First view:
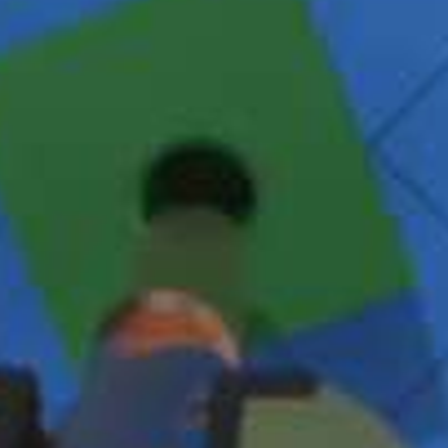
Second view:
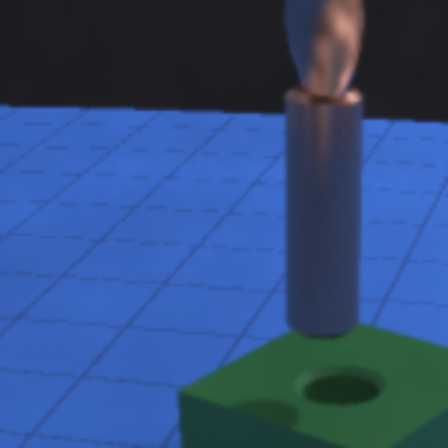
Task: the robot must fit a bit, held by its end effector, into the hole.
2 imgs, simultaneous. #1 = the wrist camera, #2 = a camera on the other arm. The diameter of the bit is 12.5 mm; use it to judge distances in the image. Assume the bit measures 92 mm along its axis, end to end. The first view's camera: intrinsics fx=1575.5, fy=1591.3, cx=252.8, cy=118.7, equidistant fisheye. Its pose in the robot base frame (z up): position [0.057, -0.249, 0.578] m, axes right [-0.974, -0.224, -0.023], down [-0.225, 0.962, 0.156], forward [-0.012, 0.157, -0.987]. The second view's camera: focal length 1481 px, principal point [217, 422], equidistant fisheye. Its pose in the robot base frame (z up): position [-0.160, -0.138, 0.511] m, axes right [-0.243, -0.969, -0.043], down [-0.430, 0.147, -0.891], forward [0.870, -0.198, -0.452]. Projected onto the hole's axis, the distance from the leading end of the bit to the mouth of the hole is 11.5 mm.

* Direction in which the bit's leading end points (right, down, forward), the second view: [0.02, 0.90, 0.44]
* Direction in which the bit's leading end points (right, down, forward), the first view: [0.03, -0.13, 0.99]
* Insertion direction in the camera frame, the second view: [0.04, 0.89, 0.45]
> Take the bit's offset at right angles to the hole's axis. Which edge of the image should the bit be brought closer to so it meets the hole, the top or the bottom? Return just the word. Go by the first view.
top
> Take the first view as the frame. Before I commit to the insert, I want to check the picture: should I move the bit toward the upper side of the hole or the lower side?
Move it toward the upper side in the picture.
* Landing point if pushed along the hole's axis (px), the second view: [323, 389]
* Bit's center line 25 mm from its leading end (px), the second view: [323, 185]
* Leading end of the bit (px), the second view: [322, 328]
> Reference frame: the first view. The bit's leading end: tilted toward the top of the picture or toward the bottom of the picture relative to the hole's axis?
Down
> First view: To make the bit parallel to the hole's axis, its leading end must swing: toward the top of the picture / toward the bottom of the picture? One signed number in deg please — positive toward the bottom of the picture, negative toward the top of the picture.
-2
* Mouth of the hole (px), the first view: [197, 204]
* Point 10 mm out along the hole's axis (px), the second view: [340, 331]
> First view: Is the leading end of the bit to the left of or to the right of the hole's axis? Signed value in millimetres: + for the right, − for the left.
0.1
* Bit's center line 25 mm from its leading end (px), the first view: [175, 318]
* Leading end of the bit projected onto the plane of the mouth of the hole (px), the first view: [198, 235]
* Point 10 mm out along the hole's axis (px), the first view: [192, 224]
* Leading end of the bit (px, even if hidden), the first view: [192, 259]
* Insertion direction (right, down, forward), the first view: [0.02, -0.16, 0.99]
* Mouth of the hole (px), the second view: [340, 384]
